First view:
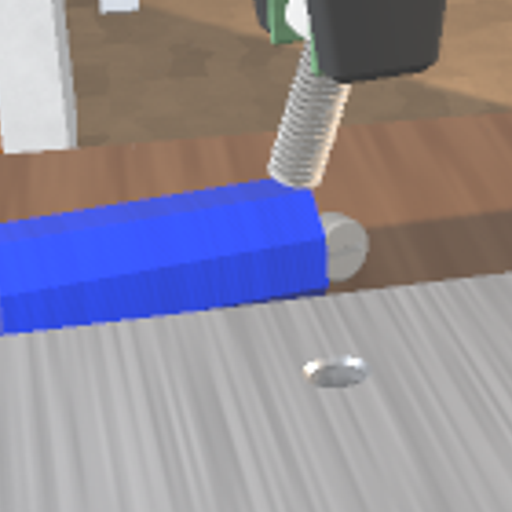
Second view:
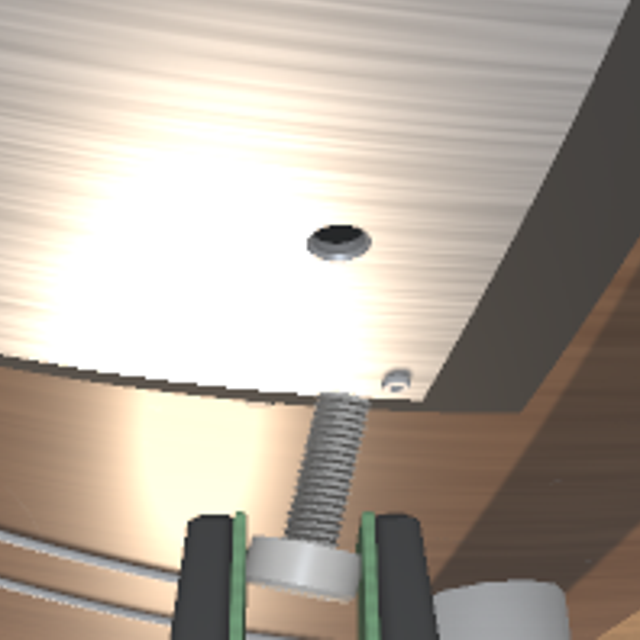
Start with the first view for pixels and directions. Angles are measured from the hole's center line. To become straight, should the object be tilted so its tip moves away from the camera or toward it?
It should be tilted so its tip moves toward the camera.
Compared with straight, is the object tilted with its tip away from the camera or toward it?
It's tilted with its tip away from the camera.
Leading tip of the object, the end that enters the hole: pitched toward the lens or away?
Away
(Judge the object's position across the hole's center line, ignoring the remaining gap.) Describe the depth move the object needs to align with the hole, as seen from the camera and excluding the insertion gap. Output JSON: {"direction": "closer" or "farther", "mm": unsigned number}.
{"direction": "farther", "mm": 2}
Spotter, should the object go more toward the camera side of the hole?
No
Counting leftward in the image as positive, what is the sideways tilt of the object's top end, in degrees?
-19°
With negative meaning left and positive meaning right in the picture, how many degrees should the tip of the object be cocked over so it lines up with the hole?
19°
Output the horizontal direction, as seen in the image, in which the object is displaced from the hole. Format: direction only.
left
